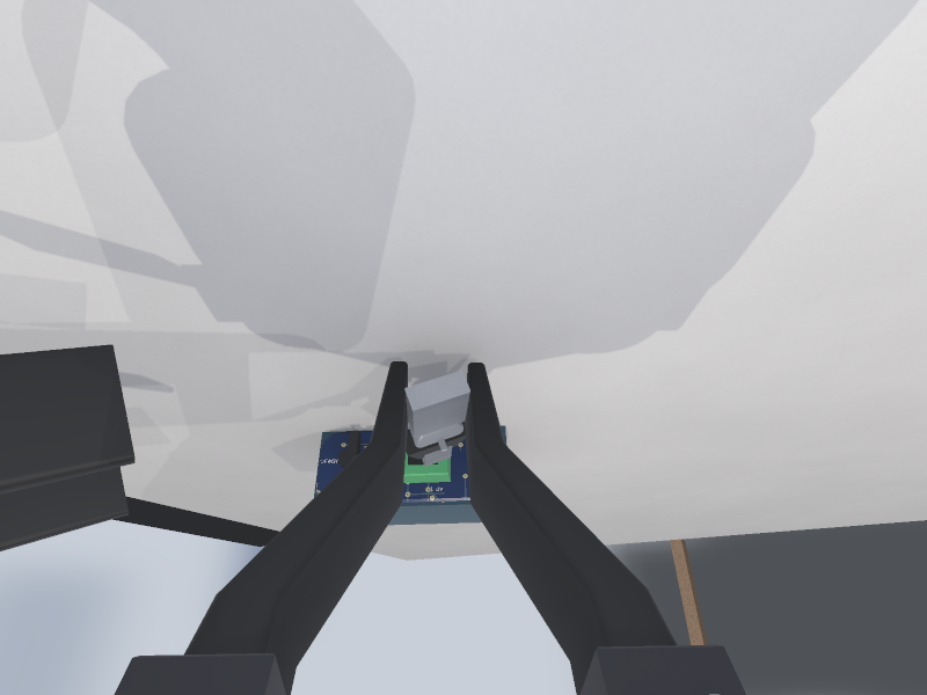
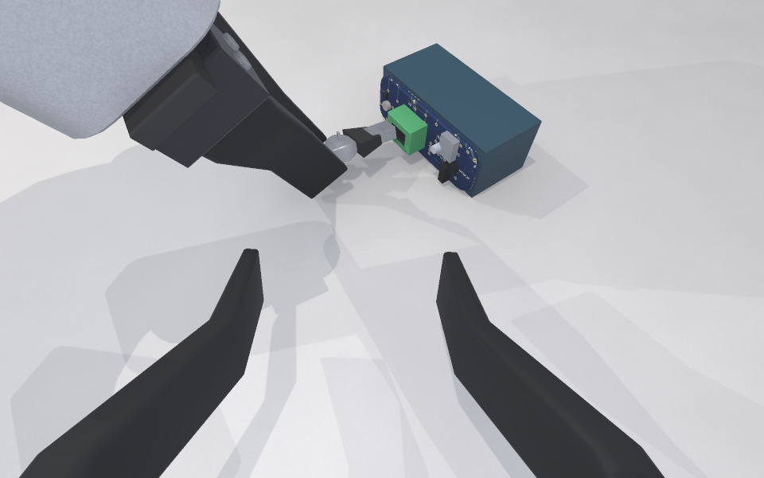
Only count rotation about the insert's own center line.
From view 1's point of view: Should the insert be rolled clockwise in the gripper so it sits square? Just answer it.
Yes

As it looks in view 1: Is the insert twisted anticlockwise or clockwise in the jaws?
Anticlockwise

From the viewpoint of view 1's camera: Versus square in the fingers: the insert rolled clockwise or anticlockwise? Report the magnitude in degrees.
Anticlockwise, 20°
